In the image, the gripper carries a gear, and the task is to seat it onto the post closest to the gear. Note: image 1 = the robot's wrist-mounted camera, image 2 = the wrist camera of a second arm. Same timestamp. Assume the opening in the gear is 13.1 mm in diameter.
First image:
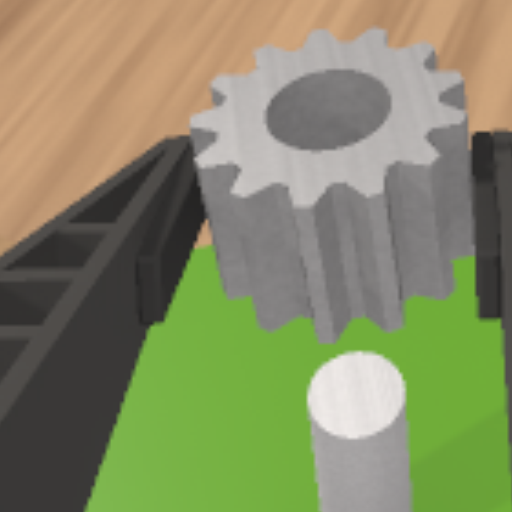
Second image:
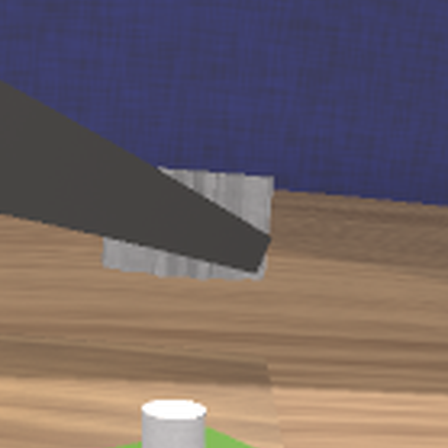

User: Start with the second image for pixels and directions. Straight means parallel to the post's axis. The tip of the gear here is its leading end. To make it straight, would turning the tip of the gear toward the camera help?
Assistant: No
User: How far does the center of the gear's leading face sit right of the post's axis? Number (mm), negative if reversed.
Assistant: +1
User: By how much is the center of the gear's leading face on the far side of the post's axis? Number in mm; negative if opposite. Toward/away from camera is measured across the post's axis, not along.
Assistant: 0
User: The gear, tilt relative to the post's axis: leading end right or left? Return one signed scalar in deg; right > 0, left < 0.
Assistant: -2.4
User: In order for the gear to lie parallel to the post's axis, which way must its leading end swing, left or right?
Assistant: right
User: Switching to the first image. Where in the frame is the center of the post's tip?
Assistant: (356, 393)
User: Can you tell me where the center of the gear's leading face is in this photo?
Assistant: (348, 237)
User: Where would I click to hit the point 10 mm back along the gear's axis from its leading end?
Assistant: (337, 165)
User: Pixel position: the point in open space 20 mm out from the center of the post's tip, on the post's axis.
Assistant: (346, 277)
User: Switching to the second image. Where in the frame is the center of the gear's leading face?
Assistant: (182, 270)
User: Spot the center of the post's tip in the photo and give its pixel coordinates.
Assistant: (173, 408)
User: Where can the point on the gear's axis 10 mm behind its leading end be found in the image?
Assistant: (187, 213)
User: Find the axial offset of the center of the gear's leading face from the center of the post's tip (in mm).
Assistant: 26
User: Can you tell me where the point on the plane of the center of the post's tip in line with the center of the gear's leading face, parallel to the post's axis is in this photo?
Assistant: (177, 409)
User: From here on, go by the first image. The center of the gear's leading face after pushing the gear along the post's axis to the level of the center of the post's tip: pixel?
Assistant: (361, 389)
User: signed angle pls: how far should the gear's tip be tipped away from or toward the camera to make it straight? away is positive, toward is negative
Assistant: +4.8°
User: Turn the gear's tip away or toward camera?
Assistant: away
